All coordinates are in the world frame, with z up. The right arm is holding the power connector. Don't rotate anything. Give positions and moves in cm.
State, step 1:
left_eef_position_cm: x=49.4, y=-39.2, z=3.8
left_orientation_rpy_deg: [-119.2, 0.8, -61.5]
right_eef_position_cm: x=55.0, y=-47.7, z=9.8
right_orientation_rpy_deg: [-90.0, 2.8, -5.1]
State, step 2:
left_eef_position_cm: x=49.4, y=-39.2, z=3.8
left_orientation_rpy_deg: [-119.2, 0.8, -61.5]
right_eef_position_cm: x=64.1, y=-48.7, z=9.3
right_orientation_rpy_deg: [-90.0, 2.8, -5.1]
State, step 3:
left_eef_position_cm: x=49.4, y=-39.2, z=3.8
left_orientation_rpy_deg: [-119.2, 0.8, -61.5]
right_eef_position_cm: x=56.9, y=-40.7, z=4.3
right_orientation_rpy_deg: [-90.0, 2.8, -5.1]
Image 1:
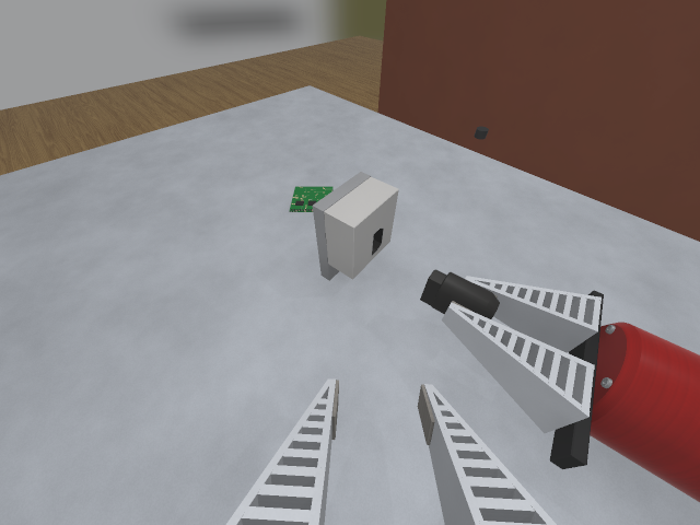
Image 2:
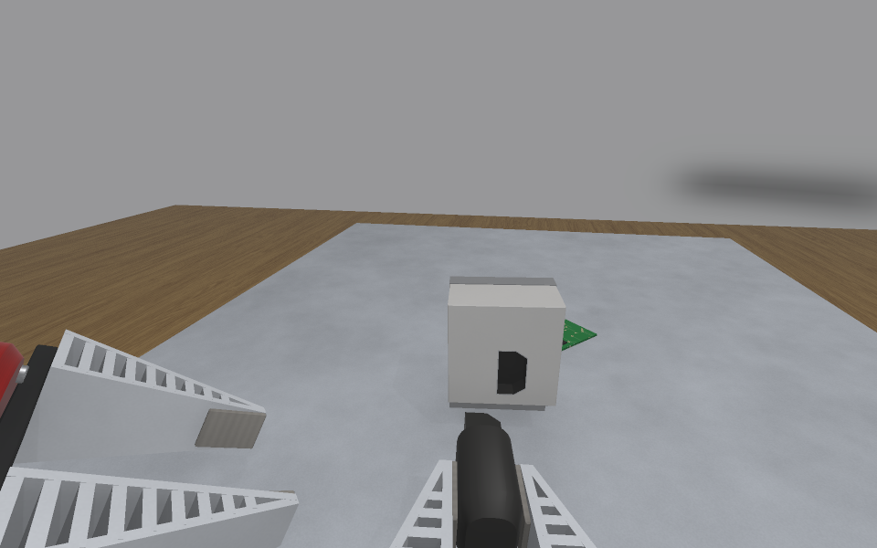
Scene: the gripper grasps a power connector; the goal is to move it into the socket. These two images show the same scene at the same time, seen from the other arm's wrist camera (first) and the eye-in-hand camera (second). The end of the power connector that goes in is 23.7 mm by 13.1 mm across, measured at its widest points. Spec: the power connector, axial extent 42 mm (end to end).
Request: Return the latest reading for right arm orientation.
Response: [-90.0, 2.8, -5.1]
